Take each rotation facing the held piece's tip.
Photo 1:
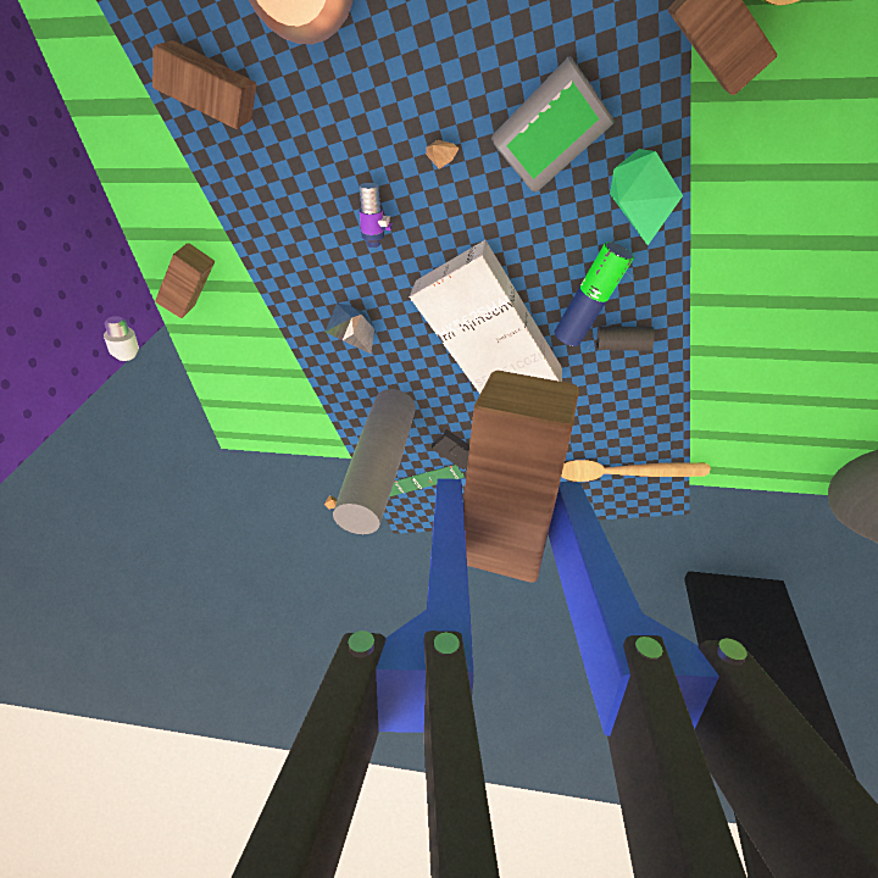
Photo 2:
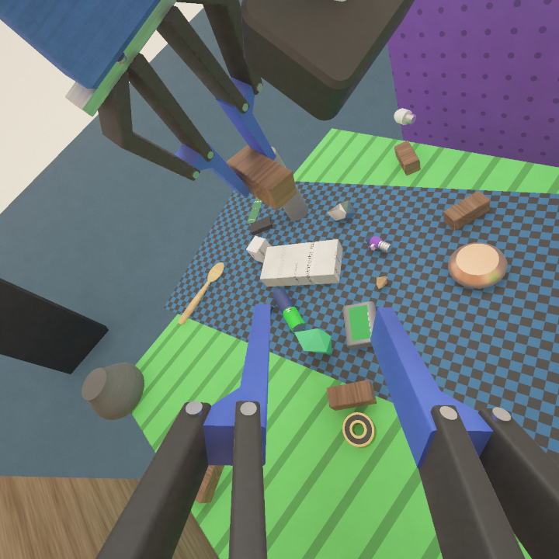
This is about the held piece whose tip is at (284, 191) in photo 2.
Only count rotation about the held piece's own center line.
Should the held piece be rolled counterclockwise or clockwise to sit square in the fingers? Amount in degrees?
Counterclockwise, 17°

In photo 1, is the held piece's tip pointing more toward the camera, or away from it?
Toward

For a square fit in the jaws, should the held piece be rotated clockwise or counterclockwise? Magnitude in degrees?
Counterclockwise, 17°
